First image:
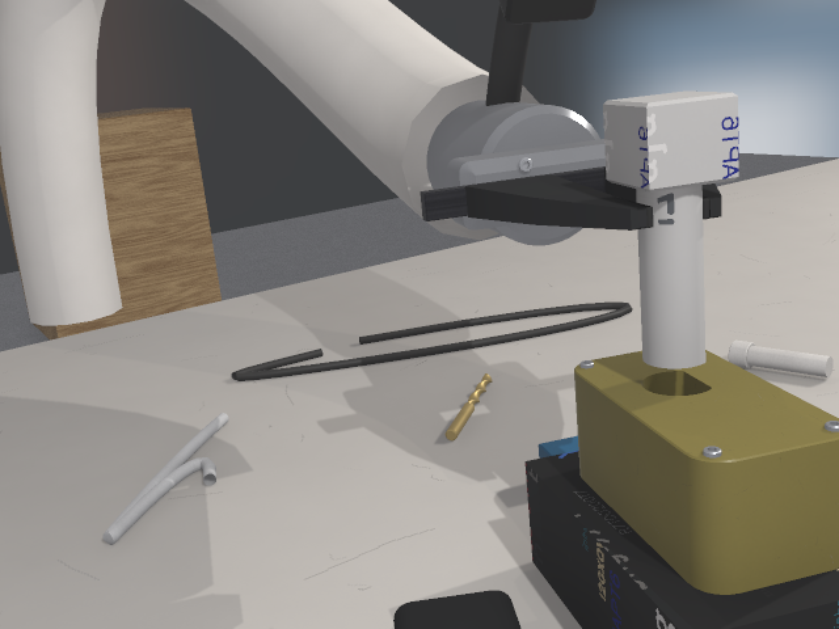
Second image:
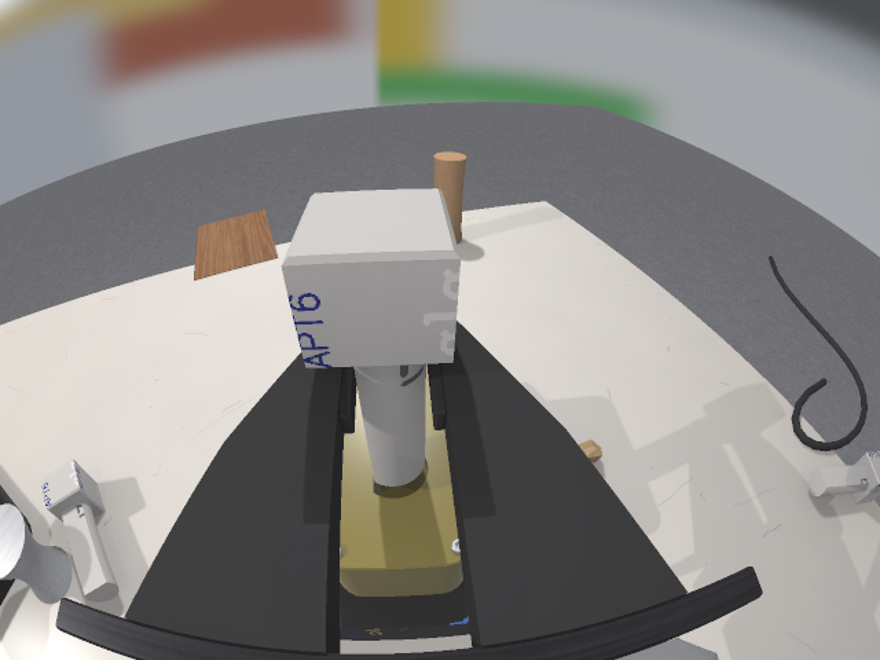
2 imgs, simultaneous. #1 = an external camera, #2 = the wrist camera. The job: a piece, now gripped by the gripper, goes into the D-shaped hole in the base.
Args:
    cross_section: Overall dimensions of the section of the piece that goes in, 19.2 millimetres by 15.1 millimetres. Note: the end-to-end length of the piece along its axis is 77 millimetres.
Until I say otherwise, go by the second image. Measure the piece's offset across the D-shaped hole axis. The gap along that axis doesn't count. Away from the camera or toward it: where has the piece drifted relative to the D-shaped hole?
Toward it
